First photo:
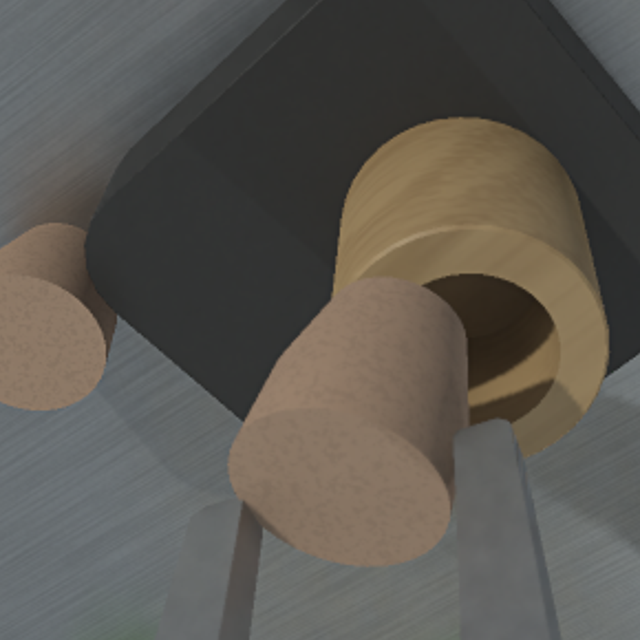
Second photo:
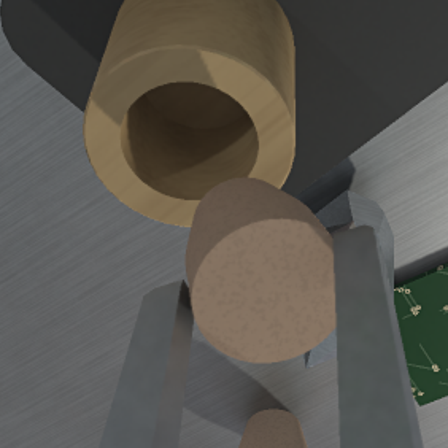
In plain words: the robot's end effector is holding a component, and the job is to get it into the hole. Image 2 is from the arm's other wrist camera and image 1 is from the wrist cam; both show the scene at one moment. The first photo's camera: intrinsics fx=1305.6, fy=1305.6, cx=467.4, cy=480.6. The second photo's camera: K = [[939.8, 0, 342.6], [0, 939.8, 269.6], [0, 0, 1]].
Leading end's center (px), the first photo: (396,334)
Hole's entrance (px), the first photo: (468,356)
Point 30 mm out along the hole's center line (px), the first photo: (477,512)
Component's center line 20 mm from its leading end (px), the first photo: (347,468)
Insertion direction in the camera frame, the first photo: [-0.03, -0.59, 0.81]
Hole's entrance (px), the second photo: (189,143)
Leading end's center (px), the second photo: (242,224)
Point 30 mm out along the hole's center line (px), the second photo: (171,262)
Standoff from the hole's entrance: 9.9 mm
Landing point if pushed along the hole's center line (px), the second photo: (244,188)
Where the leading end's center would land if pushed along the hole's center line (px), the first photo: (397,291)
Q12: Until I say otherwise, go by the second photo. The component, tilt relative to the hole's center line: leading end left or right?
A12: Left
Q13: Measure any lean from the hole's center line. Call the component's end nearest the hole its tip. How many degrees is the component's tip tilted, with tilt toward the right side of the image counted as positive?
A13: -11°
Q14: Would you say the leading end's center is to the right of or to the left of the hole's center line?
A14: Right
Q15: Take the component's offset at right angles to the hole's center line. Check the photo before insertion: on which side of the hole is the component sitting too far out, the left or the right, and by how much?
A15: The right, 9.4 mm
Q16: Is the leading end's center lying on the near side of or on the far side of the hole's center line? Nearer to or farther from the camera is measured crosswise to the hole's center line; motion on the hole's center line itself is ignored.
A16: Far side
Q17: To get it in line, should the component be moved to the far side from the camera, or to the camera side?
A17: To the camera side, 7.1 mm.
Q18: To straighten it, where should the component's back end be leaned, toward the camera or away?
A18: It should be leaned away from the camera.
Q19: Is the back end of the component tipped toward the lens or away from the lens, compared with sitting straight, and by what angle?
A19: Toward the lens, 13°
